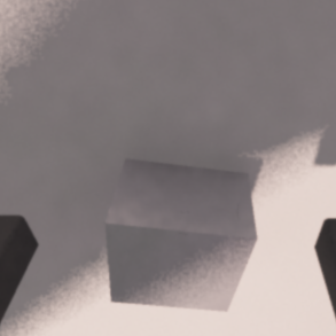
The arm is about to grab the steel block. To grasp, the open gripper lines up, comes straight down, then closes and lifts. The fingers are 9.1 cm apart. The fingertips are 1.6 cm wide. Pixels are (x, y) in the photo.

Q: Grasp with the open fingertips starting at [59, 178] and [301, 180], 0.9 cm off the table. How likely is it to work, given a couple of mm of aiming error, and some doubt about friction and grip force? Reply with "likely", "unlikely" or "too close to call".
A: too close to call
